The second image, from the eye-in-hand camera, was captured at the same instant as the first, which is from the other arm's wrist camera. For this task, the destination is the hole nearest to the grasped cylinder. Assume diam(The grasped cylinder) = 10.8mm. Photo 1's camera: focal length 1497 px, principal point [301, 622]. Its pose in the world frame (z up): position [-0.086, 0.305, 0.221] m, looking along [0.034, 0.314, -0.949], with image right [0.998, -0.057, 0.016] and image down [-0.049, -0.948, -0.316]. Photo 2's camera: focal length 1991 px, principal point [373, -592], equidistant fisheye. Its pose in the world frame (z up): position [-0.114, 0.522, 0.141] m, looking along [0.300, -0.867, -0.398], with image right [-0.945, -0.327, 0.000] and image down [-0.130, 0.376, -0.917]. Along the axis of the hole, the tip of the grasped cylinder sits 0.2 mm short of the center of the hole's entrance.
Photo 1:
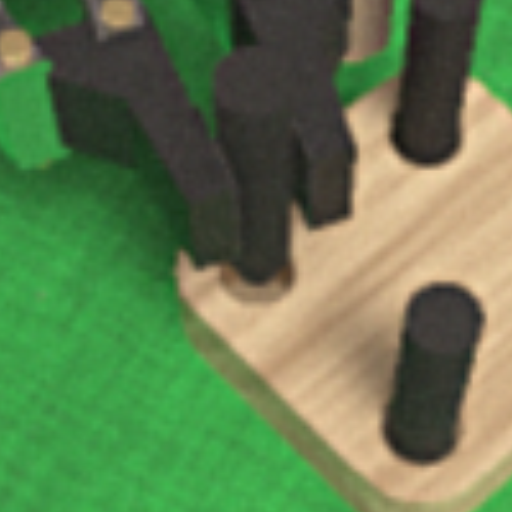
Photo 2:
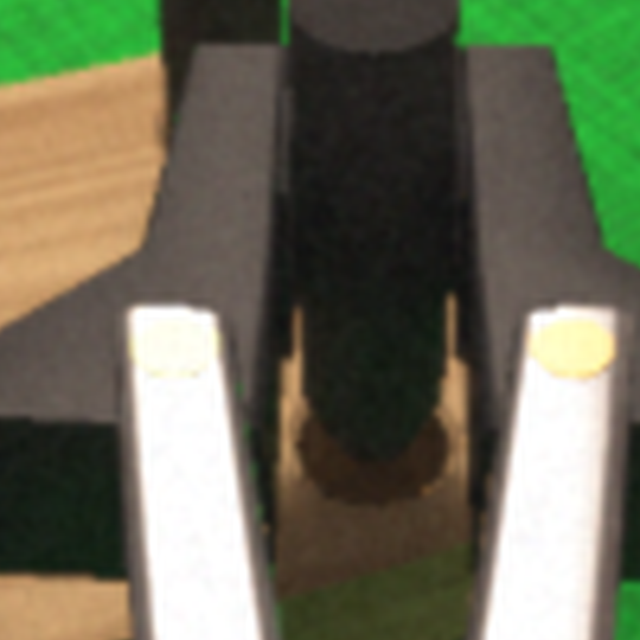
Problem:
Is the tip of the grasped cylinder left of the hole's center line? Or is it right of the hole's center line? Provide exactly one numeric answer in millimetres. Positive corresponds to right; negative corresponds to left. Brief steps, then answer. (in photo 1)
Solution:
Tip at [257, 270], hole at [256, 268]
Gap along the axis ≈ 0.2 mm
Pushed straight in, it lands at [257, 270]
Its miss has a component of 1.0 px right
Scale that way ≈ 6.35 px/mm
Offset = 1.0 / 6.35 = 0.2 mm
Final answer: 0.2
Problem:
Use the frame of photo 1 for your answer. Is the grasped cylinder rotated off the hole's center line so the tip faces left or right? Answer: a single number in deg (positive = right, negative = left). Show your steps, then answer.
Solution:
Tip at [257, 270]
30 mm back along its center line: [255, 153]
If it were straight, that would be at [255, 153]
The difference has a component of 0.1 px left
At about 7.23 px/mm, that's 0.1 / 7.23 = 0.0 mm
Its rear end leans asin(0.0 / 30) = 0° that way
Final answer: 0
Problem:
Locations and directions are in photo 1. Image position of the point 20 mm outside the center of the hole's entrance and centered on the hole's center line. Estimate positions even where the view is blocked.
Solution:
[254, 193]
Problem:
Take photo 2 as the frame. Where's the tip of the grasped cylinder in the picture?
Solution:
[373, 432]
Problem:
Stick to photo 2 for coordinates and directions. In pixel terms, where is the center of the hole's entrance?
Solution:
[373, 438]
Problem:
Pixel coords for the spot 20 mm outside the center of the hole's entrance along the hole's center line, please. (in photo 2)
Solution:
[373, 271]
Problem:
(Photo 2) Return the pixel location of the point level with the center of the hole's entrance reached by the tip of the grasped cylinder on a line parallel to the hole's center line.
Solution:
[373, 433]
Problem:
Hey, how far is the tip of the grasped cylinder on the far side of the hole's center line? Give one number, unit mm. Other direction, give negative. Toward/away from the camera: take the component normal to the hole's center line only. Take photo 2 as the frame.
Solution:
0.5
